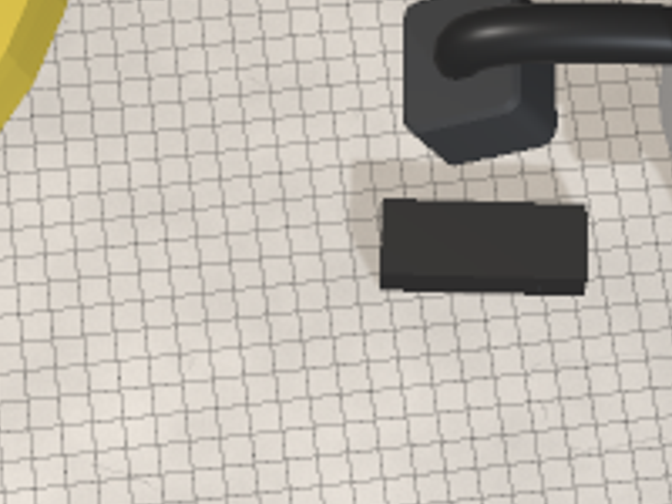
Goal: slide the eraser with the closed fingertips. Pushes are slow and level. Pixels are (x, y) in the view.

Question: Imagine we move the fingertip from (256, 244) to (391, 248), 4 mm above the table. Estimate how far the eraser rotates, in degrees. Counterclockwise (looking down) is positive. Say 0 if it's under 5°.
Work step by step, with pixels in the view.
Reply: In the view, it goes mostly right.
The center of mass is at (483, 247).
The push's line passes through the center of mass.
Pushing right, through the center of mass, slides it with almost no turn.
Answer: 0
